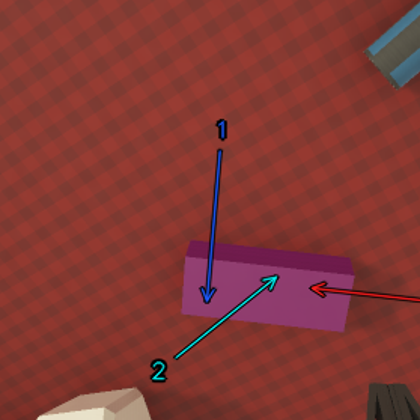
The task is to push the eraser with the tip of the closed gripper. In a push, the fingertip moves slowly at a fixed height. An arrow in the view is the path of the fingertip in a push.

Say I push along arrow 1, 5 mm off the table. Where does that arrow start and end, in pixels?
From [220, 150] to [207, 300]

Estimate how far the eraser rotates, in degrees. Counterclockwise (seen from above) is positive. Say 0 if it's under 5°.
37
